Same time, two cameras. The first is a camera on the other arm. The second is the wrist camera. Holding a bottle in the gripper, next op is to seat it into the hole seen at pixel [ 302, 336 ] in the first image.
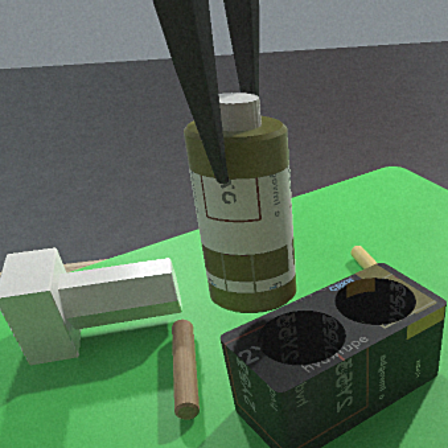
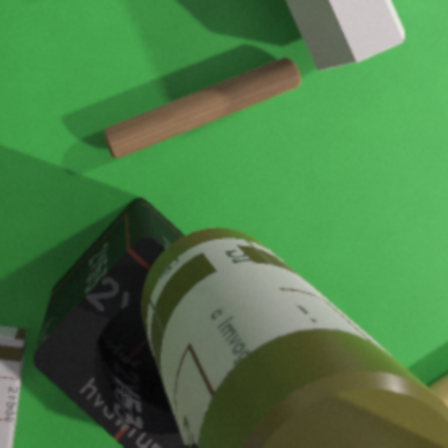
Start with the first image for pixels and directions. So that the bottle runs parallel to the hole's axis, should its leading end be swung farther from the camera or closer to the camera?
farther
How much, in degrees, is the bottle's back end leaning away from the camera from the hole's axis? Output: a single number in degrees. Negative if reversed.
6
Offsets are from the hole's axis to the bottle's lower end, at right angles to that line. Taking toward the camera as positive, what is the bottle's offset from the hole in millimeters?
-24 mm
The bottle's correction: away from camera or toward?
Toward the camera.
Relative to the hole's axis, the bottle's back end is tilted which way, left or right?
right
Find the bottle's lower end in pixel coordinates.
(253, 293)
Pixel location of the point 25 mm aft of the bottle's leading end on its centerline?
(249, 253)
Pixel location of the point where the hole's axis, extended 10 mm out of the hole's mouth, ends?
(300, 322)
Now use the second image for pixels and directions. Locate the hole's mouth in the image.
(162, 365)
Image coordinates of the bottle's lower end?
(213, 299)
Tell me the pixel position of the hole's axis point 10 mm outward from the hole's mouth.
(165, 380)
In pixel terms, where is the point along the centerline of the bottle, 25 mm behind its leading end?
(237, 335)
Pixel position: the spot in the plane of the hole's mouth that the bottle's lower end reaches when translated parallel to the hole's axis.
(206, 281)
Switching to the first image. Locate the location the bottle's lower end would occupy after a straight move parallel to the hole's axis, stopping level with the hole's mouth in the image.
(257, 316)
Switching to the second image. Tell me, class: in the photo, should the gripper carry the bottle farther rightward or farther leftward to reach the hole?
It should carry it farther leftward.
